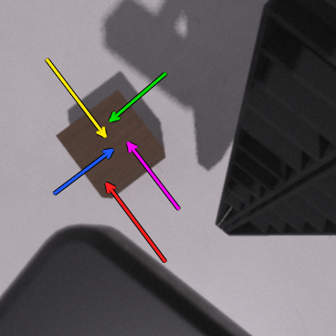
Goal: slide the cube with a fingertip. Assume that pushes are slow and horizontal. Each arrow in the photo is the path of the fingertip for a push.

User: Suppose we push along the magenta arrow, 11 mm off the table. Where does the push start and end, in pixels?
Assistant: From (178, 208) to (128, 143)

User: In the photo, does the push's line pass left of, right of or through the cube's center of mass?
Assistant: Right of it

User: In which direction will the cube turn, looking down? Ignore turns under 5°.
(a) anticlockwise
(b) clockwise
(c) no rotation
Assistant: a
